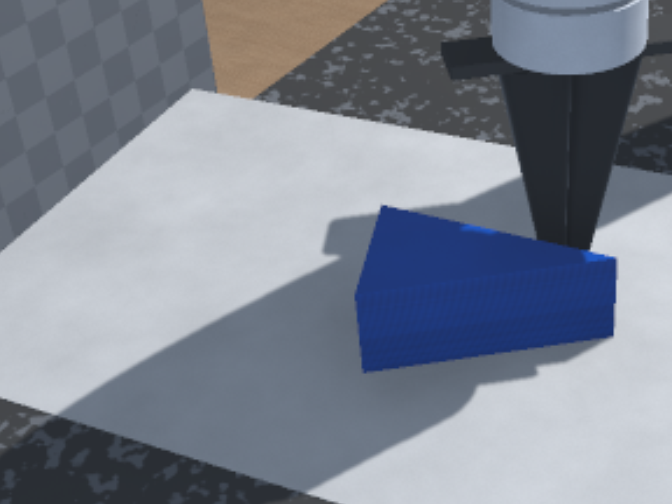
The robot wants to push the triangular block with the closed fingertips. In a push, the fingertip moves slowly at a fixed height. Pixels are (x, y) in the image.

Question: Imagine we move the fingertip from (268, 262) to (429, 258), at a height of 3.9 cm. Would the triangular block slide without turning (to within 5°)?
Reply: Yes.
